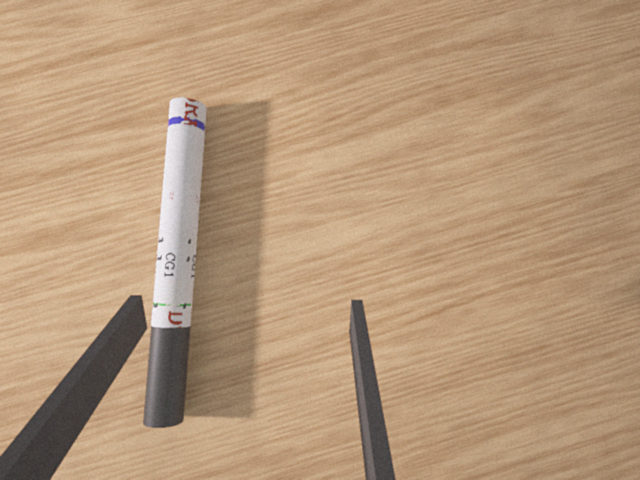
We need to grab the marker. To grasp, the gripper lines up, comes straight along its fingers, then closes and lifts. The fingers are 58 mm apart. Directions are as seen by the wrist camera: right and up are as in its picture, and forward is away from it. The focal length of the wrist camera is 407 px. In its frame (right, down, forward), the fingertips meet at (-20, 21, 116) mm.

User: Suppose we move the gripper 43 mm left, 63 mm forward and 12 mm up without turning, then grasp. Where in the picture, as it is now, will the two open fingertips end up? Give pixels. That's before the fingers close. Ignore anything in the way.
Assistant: (109, 259) and (241, 261)

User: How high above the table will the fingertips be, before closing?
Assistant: 10 mm

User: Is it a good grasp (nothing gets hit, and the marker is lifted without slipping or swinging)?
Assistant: Yes

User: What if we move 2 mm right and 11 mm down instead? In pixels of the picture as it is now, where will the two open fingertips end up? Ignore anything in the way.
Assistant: (151, 350) and (355, 354)

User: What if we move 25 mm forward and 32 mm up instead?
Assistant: (175, 206) and (343, 210)
